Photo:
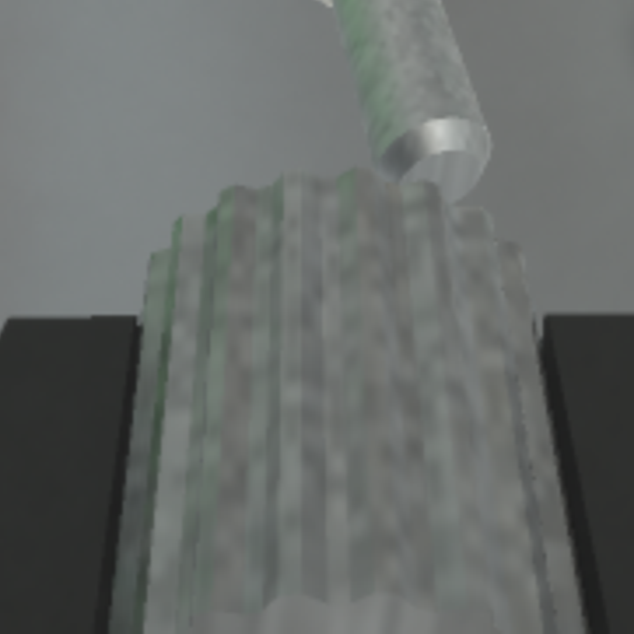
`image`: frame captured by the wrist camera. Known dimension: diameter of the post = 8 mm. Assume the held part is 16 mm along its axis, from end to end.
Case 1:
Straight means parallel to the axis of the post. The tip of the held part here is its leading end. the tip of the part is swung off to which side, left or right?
right
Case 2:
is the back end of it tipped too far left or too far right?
left
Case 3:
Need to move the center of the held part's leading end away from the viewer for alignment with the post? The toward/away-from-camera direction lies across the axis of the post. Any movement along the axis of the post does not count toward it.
Yes
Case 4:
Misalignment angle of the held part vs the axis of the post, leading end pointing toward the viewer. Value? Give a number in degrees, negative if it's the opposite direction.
-2
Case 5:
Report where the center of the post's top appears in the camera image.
(440, 179)
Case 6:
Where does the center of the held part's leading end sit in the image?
(337, 295)
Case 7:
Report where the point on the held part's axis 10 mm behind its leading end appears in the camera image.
(344, 536)
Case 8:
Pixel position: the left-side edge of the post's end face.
(399, 193)
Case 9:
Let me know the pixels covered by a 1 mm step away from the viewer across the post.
9.6
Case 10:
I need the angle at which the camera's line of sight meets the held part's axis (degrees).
62°
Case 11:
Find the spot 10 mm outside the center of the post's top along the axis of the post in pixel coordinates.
(497, 367)
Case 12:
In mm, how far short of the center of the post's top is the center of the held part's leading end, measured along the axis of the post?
5.8 mm
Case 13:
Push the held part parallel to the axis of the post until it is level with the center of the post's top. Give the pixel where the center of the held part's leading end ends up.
(315, 188)
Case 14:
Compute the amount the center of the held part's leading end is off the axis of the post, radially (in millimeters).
8.5 mm
